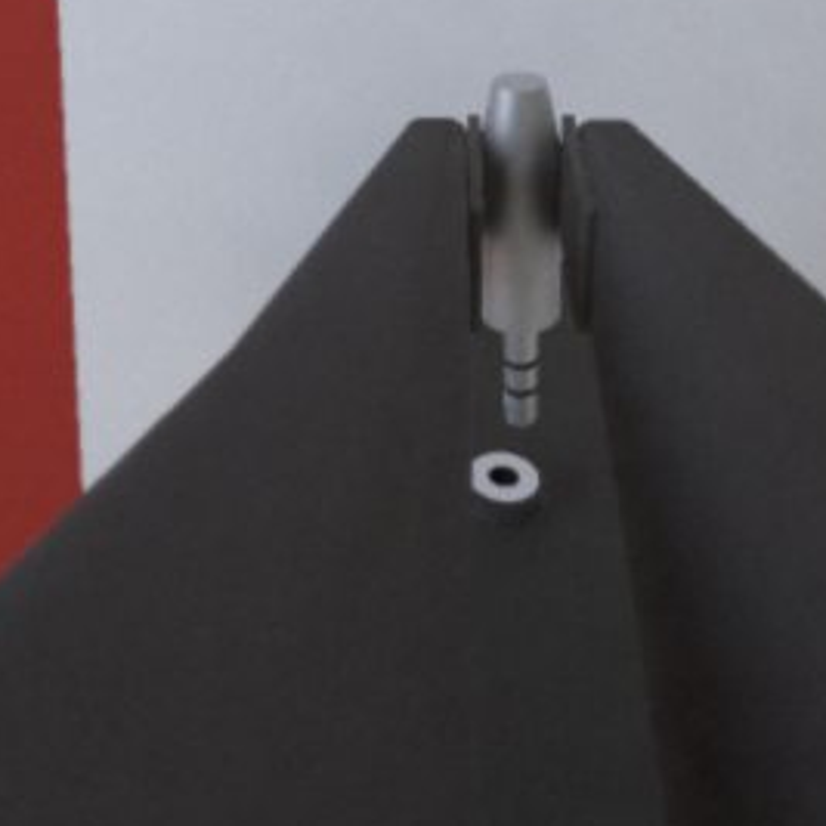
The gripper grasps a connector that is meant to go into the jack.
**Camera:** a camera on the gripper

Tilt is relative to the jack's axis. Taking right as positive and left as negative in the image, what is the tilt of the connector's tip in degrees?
7°
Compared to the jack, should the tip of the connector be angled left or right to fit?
Left.
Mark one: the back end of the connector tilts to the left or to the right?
left
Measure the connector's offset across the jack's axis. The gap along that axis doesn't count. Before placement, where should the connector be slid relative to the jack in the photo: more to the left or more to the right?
It should be slid more to the left.
